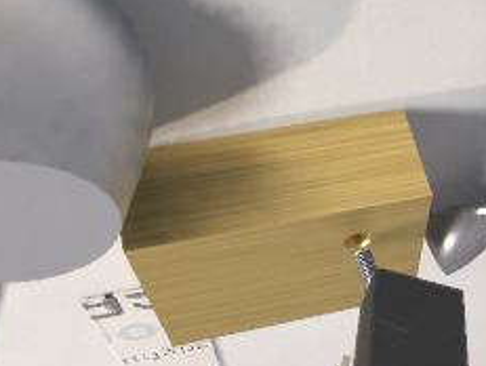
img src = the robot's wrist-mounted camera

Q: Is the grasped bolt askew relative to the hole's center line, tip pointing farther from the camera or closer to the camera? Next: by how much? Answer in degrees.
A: Can't tell exactly from this view: probably between 10° closer and 21° farther. A closer look or another angle would help.
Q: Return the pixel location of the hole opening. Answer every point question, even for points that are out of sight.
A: (357, 241)
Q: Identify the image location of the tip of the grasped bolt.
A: (363, 254)
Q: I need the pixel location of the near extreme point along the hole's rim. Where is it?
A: (356, 235)
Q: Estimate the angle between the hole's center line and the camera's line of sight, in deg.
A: 61
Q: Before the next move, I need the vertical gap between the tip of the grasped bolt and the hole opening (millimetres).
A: 2.6
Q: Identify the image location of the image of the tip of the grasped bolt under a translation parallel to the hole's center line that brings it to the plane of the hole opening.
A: (359, 241)
